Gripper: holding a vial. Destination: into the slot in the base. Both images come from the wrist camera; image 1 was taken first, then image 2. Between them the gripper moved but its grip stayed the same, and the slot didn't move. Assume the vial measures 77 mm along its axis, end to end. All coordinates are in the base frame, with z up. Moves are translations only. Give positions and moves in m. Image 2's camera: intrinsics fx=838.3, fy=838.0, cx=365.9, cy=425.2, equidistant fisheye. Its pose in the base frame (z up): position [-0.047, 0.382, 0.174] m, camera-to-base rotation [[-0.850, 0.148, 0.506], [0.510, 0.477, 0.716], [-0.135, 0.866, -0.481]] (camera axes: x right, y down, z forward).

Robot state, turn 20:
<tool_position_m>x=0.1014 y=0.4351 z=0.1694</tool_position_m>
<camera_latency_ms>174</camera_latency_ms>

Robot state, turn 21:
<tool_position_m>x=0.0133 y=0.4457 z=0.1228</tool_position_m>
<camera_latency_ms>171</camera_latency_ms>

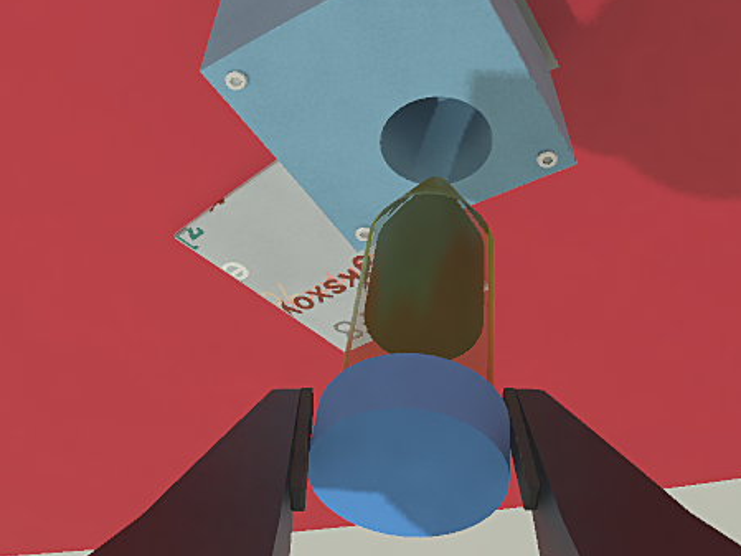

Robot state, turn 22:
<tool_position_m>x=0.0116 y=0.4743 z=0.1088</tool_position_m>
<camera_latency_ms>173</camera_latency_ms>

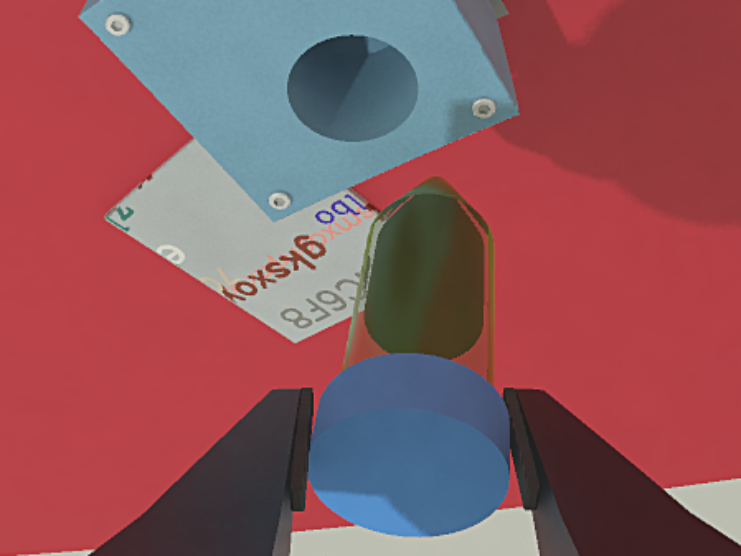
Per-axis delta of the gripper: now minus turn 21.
x=-0.0017 y=0.0286 z=-0.0140

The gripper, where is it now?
x=0.0116 y=0.4743 z=0.1088

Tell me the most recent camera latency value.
173 ms

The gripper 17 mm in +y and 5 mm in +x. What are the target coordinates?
x=0.0166 y=0.4913 z=0.1088
